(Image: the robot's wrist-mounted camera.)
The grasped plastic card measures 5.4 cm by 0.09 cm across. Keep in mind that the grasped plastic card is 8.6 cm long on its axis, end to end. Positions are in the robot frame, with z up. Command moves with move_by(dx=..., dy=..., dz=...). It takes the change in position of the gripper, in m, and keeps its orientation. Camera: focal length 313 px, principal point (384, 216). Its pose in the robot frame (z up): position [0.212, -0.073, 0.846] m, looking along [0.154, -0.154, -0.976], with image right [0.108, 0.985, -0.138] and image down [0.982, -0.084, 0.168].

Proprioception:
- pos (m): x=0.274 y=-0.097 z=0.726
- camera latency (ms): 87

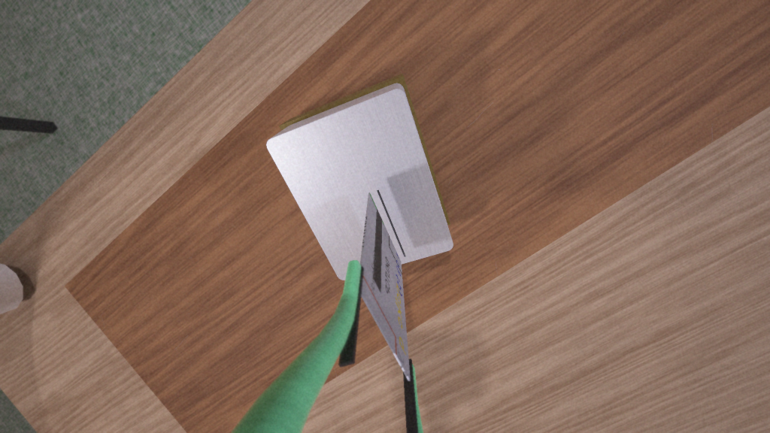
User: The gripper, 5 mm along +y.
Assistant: move_by(dx=0.000, dy=0.005, dz=0.000)
